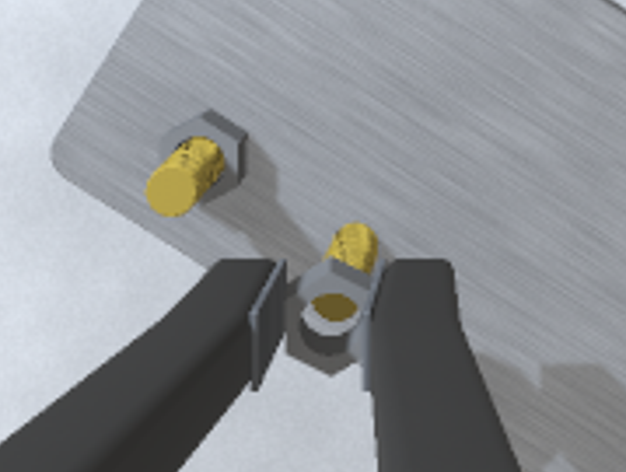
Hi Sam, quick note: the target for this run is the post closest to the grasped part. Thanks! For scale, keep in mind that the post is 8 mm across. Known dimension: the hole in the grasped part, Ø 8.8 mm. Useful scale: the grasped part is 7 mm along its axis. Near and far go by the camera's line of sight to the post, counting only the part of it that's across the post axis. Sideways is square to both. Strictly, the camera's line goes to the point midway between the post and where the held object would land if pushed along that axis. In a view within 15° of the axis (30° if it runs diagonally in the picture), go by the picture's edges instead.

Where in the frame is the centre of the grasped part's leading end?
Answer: (332, 305)

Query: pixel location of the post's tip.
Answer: (336, 296)

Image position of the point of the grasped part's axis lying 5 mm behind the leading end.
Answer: (331, 319)

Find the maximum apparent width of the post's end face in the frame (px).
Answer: 51 px

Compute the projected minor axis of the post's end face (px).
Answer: 51 px

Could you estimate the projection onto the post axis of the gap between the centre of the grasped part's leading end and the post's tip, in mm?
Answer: 4 mm

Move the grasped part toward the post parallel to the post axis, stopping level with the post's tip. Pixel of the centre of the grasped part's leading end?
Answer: (336, 294)

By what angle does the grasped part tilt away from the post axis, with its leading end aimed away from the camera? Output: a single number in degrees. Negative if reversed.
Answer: 3

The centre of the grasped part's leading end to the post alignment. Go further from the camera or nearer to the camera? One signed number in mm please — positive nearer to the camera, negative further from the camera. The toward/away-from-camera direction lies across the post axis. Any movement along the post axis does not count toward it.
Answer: 0
